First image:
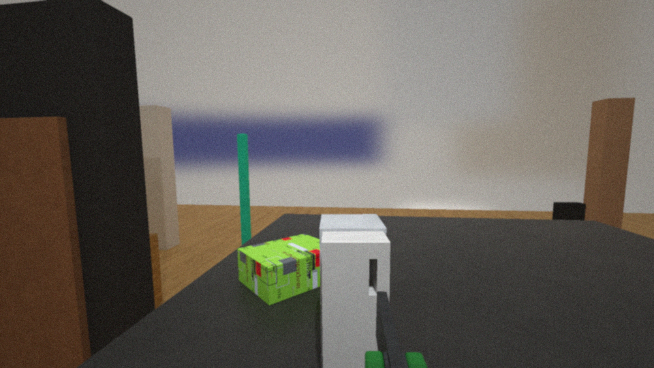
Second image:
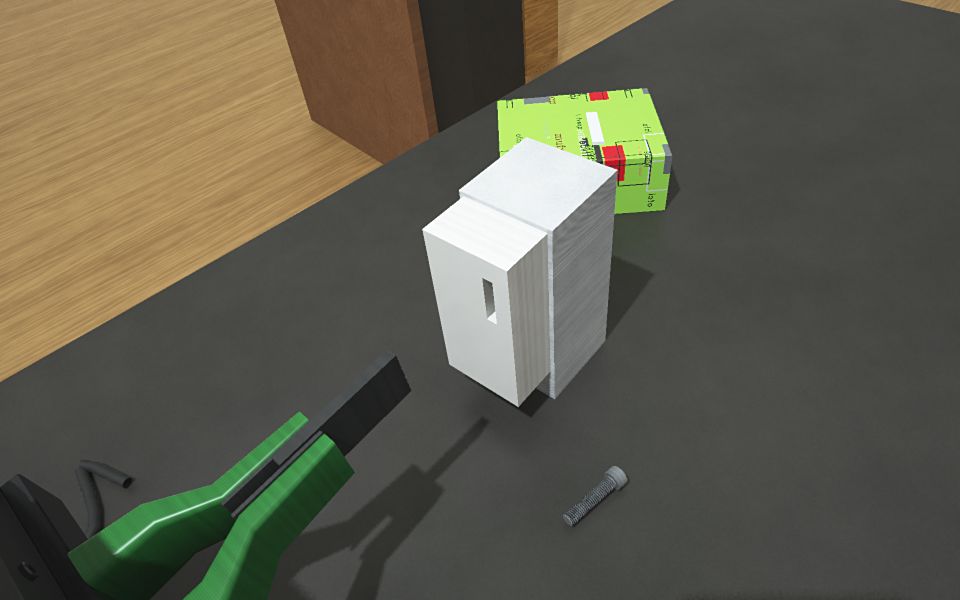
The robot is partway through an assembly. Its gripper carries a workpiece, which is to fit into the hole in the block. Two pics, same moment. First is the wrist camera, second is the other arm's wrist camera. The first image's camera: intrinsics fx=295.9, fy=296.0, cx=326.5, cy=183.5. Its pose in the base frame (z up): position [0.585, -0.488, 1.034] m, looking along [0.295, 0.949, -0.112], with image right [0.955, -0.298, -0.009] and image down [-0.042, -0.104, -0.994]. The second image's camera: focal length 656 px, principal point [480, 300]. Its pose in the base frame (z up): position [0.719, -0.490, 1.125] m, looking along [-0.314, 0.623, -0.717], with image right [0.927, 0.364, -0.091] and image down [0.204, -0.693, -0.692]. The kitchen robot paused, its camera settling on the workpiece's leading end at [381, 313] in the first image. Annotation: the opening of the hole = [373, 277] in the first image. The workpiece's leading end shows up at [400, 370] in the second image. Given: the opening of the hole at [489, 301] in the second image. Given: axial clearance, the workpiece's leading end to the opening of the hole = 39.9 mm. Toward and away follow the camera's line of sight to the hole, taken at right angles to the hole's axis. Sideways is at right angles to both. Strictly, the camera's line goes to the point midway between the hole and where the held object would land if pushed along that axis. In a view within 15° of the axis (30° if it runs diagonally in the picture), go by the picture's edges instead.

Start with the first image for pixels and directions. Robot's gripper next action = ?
Tilt the workpiece's back end 4° right and 4° closer to the camera, pivoting on its tip. Move the workpiece 1.5 mm right and 3.4 mm farther from the camera. Then push it straight in.
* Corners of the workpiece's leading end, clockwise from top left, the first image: [376, 291], [386, 291], [385, 335], [375, 335]
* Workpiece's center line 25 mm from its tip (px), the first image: [390, 364]
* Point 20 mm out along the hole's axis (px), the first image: [379, 295]
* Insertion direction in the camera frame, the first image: [0.02, -0.11, 0.99]
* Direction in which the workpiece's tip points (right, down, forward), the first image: [0.06, -0.21, 0.98]
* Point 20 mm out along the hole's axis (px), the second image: [450, 338]
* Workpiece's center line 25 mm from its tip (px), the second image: [338, 429]
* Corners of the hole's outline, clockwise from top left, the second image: [482, 277], [492, 282], [496, 324], [487, 319]
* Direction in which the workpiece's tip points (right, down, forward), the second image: [0.66, -0.64, 0.40]
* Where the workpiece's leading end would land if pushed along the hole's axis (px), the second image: [483, 293]
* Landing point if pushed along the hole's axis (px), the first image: [368, 272]

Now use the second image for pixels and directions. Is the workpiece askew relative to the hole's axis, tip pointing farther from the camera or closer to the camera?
Closer
